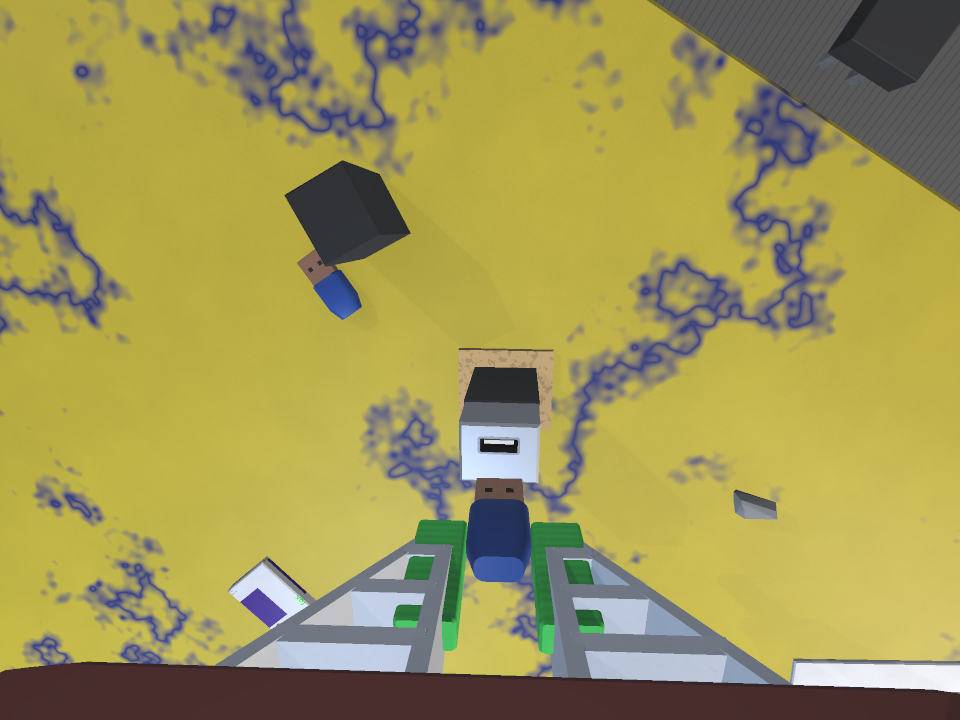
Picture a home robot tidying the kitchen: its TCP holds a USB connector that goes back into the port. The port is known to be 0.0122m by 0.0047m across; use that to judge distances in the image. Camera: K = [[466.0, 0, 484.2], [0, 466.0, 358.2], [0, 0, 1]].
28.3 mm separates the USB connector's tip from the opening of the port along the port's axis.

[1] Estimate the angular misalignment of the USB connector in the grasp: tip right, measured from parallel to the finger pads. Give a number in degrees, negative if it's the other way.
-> 0
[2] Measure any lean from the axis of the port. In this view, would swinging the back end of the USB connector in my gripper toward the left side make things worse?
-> No
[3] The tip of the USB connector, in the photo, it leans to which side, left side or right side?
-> left
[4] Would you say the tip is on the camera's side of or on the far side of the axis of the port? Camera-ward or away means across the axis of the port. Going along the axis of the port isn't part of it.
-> Camera's side
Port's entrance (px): [498, 445]
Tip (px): [499, 485]
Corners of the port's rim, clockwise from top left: [479, 438], [517, 439], [517, 453], [479, 451]
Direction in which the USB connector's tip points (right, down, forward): [0.04, -0.30, 0.95]
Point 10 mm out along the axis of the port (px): [497, 460]
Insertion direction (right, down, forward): [0.08, -0.27, 0.96]
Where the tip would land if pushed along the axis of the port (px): [503, 438]
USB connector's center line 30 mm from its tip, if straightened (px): [492, 564]
